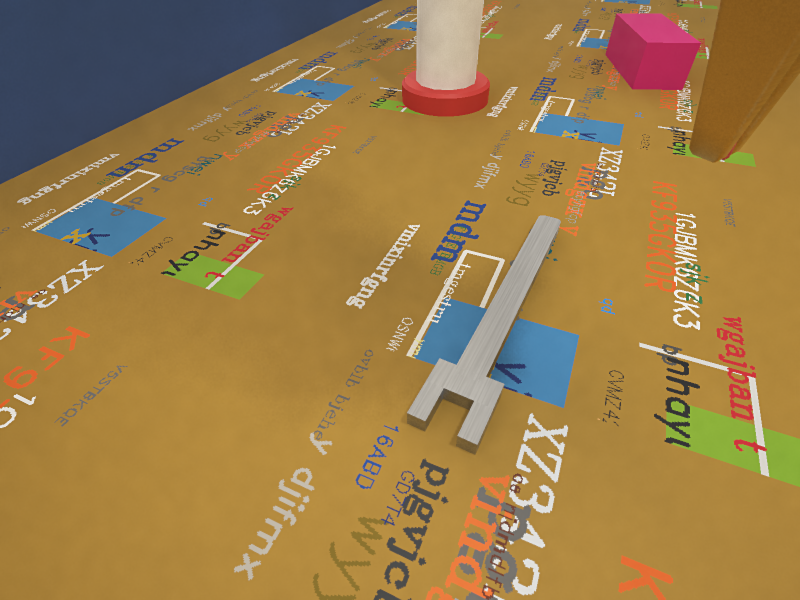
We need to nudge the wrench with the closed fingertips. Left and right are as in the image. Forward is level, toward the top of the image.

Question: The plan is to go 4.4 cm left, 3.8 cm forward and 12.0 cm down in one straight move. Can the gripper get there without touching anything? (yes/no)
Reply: no
